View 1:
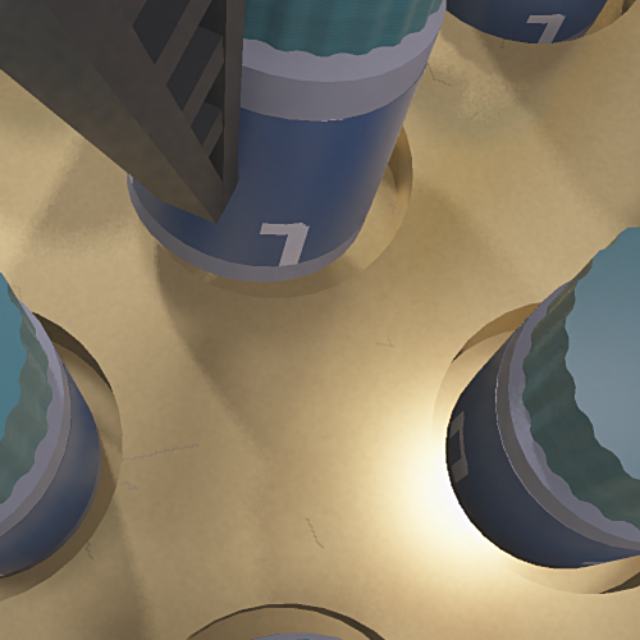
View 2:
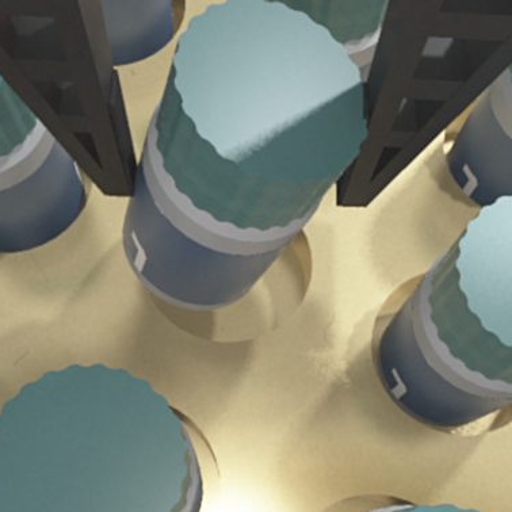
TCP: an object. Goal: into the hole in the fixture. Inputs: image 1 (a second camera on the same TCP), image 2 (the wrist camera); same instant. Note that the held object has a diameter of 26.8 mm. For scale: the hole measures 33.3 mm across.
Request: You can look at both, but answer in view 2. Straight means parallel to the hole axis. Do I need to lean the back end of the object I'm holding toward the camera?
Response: No.
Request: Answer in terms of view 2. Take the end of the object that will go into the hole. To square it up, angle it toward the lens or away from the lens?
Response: Toward the lens
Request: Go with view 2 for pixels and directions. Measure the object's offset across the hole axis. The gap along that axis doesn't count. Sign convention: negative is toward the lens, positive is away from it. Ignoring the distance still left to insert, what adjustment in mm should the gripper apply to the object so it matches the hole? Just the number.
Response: -1.0
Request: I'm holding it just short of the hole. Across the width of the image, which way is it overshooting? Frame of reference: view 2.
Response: To the left.
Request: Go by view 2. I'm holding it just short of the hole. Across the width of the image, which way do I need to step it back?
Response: To the right.
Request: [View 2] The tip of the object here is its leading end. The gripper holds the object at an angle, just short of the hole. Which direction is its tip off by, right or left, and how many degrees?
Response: Left, 16.0 degrees
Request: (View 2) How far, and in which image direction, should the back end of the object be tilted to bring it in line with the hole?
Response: 16.0° to the left
